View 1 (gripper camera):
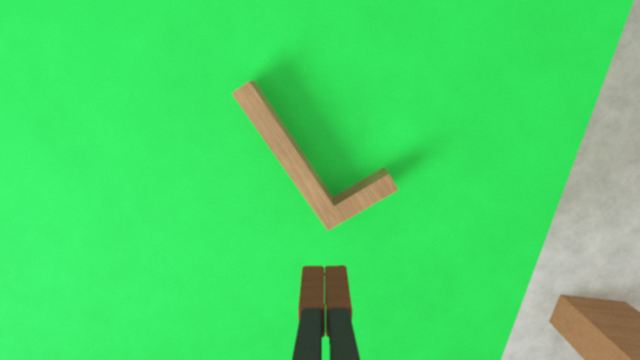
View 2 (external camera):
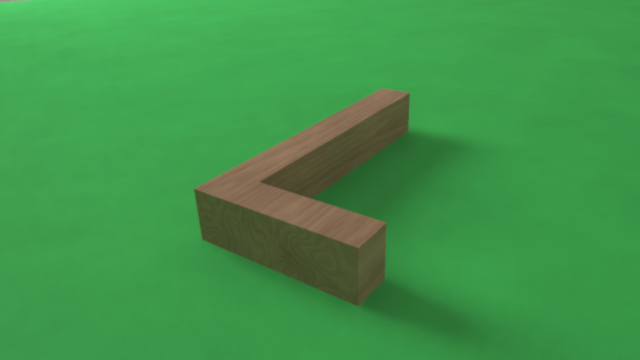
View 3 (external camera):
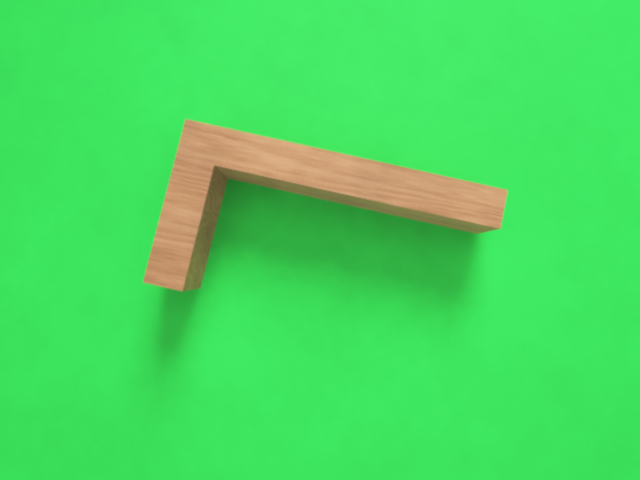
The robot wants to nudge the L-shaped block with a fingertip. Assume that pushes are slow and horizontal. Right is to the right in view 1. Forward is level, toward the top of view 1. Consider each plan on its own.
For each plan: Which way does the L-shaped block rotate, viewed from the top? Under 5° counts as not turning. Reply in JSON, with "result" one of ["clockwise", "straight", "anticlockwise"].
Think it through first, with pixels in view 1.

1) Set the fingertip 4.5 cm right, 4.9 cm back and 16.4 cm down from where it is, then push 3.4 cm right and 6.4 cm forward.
Center of mass: (312, 168)
Path: (369, 222) to (410, 156)
Looking along the push, its line passes 7.3 cm right of the center of mass.
Pushing on the right turns it counterclockwise.
Answer: {"result": "anticlockwise"}

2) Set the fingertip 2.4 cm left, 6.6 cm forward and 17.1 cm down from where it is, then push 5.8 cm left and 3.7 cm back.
Center of mass: (312, 168)
Path: (295, 98) to (232, 140)
Looking along the push, its line passes 6.0 cm right of the center of mass.
Pushing on the right turns it counterclockwise.
Answer: {"result": "anticlockwise"}

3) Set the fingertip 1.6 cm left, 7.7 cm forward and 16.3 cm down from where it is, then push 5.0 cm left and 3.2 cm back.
Center of mass: (312, 168)
Path: (304, 86) to (248, 124)
Looking along the push, its line passes 6.5 cm right of the center of mass.
Pushing on the right turns it counterclockwise.
Answer: {"result": "anticlockwise"}

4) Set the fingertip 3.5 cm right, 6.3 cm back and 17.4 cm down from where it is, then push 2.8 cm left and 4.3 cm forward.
Center of mass: (312, 168)
Path: (357, 232) to (330, 191)
Looking along the push, its line passes 0.1 cm right of the center of mass.
That leaves almost no lever to turn it.
Answer: {"result": "straight"}

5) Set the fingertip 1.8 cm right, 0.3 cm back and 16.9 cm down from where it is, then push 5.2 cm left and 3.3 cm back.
Center of mass: (312, 168)
Path: (342, 175) to (287, 208)
Looking along the push, its line passes 2.1 cm left of the center of mass.
Pushing on the left turns it clockwise.
Answer: {"result": "clockwise"}

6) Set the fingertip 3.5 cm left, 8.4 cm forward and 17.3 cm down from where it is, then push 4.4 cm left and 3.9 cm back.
Center of mass: (312, 168)
Path: (282, 77) to (235, 123)
Looking along the push, its line passes 7.7 cm right of the center of mass.
Pushing on the right turns it counterclockwise.
Answer: {"result": "anticlockwise"}
